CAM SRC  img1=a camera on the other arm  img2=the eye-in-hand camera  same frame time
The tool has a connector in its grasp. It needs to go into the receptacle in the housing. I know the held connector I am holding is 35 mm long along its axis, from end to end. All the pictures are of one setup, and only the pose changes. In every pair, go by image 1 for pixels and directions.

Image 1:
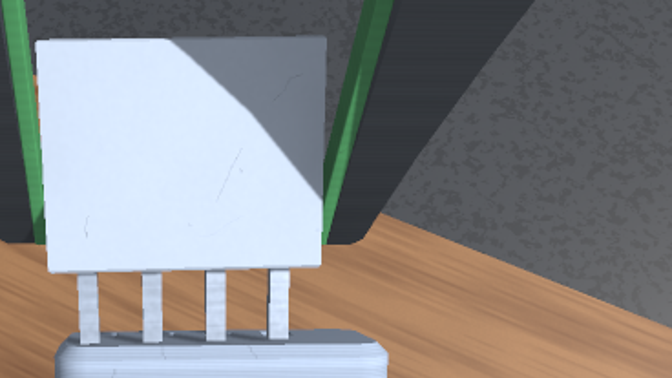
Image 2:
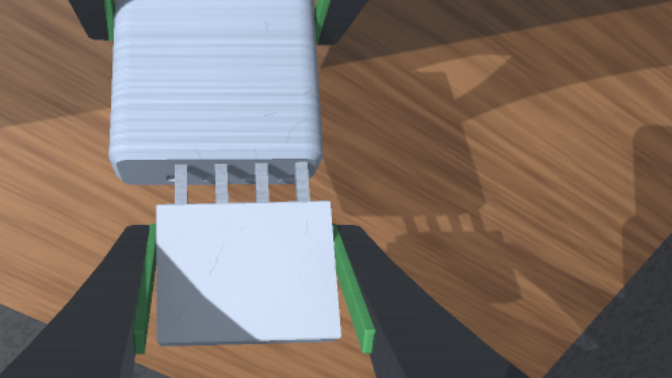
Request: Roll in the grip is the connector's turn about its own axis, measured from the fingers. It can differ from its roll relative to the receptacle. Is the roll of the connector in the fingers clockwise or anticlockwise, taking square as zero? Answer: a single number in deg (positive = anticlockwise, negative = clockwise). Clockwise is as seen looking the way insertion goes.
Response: 0
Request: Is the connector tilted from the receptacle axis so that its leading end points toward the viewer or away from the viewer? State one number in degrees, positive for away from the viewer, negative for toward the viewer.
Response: 0
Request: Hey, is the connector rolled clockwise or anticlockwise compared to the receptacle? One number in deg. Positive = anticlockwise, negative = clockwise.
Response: 0
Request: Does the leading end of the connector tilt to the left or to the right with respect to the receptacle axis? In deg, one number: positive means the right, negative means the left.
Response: 1
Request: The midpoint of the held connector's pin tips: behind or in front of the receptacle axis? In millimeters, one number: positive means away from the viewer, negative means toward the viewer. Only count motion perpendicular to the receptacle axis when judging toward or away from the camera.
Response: -9
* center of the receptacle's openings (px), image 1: [189, 334]

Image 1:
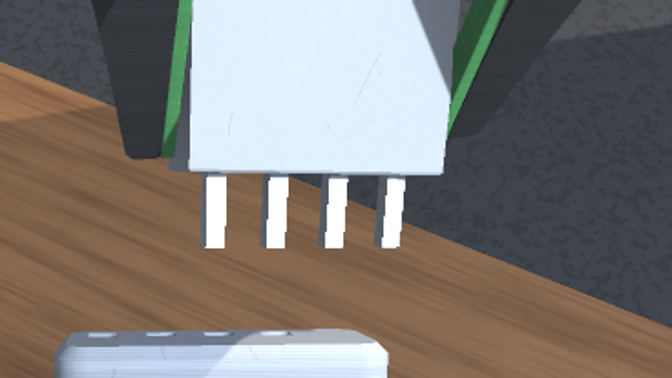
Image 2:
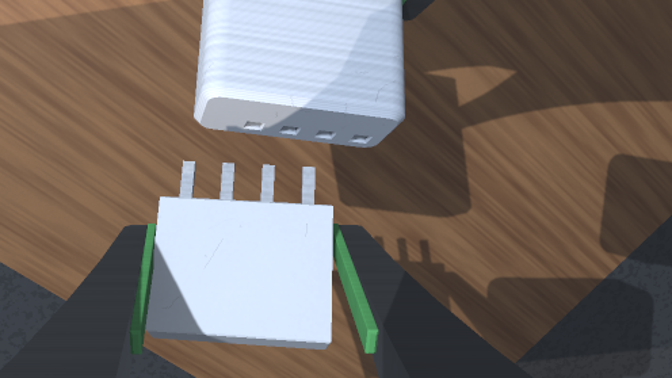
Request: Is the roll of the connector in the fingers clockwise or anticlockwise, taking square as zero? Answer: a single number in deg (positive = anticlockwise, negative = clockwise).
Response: 4
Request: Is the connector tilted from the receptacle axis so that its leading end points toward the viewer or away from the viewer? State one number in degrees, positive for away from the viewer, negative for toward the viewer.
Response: 2
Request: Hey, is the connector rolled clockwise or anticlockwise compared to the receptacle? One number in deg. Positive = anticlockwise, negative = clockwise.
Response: 12
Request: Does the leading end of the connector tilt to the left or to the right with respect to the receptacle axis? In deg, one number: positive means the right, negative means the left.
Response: -1
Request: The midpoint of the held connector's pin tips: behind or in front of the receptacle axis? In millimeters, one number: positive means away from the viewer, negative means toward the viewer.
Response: -5
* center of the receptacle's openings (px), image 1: [189, 334]

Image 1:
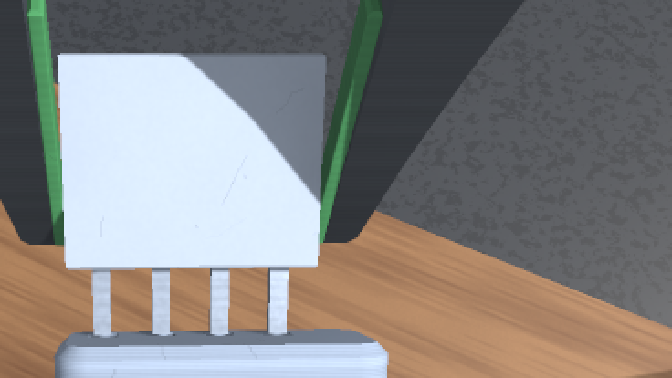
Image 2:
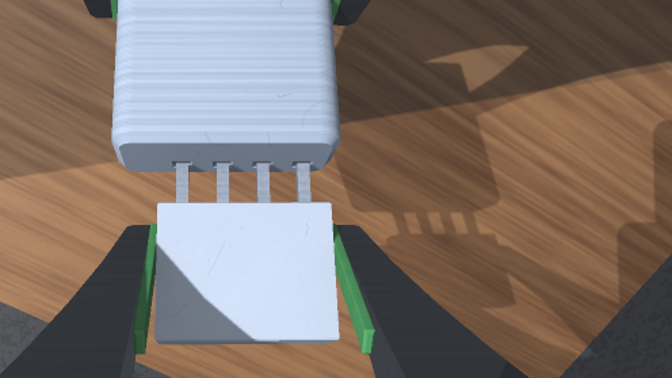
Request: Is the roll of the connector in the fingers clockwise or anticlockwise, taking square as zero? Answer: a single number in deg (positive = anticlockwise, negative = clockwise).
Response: 0
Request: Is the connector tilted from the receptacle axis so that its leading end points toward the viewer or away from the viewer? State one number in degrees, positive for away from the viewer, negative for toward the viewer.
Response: 0
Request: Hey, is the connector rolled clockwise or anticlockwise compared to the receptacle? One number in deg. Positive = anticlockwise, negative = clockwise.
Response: 0
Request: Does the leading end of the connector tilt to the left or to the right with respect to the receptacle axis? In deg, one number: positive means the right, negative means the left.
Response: 0
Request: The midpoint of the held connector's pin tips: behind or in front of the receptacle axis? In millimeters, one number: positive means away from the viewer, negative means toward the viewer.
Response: 0
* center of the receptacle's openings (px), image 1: [189, 334]

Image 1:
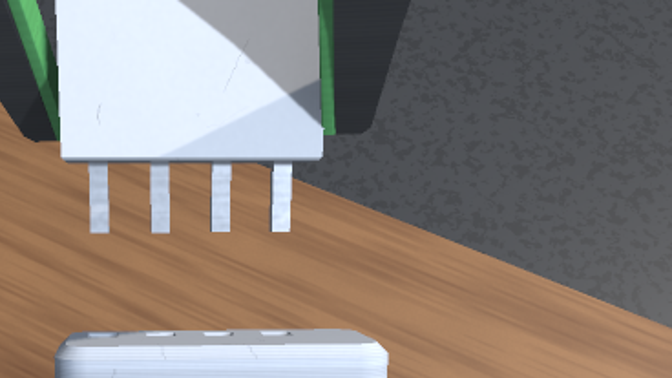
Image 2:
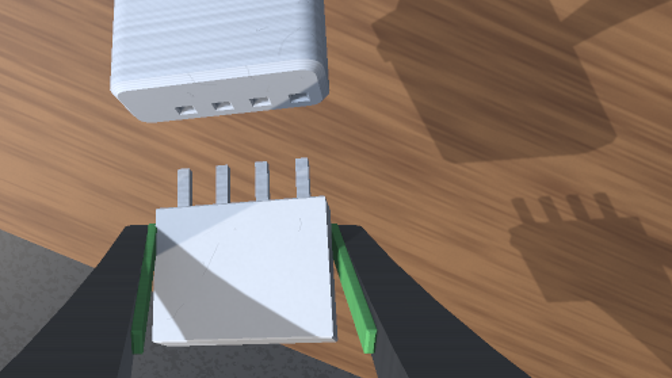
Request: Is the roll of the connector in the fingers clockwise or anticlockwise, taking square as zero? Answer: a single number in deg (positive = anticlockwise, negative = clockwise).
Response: 15
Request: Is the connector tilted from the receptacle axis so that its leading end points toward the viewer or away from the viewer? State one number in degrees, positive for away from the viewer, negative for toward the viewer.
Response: 0
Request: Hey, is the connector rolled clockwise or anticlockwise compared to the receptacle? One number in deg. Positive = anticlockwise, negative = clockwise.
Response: 0
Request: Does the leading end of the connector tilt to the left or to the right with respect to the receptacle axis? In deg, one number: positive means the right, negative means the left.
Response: 0
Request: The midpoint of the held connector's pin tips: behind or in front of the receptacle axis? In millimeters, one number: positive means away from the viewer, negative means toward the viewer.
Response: 0
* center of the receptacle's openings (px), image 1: [189, 334]

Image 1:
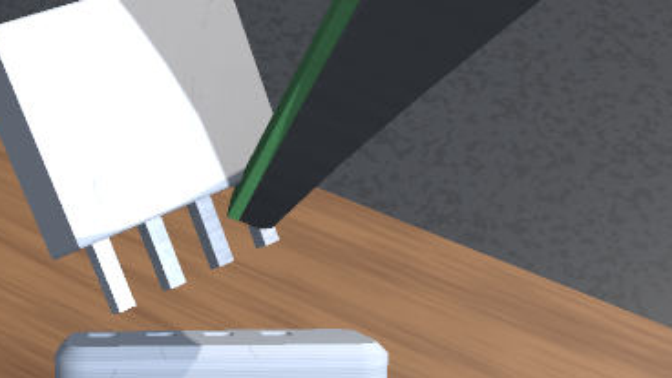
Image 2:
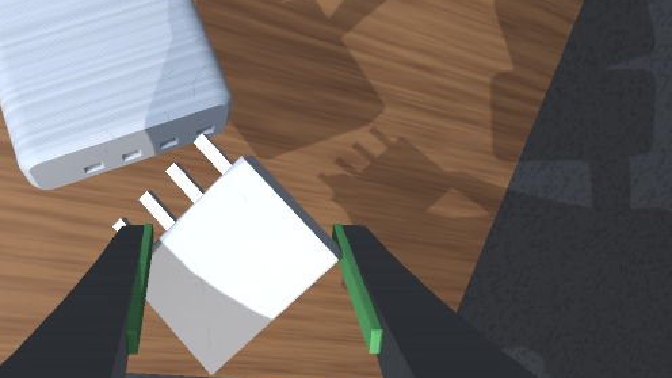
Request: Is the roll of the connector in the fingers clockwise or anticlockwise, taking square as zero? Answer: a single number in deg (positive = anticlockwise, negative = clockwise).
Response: 24
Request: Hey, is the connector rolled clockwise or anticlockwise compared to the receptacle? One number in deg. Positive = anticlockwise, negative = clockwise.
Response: 28
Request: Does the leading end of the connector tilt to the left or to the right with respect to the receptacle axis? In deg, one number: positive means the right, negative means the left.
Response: 22
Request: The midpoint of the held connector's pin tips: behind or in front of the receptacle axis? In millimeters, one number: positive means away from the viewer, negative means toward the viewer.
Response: -4
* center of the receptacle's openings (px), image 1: [189, 334]
